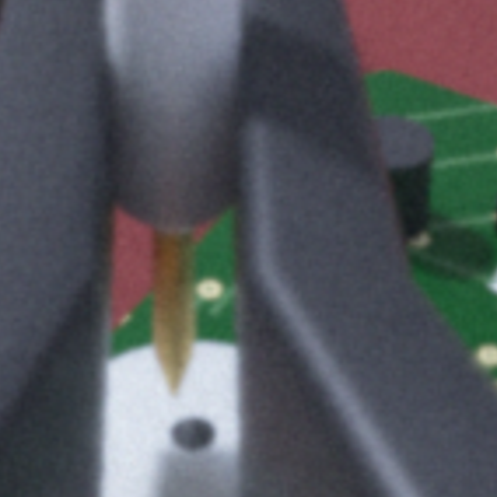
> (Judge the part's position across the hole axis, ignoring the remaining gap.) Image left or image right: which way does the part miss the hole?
Image left

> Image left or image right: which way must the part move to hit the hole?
Image right
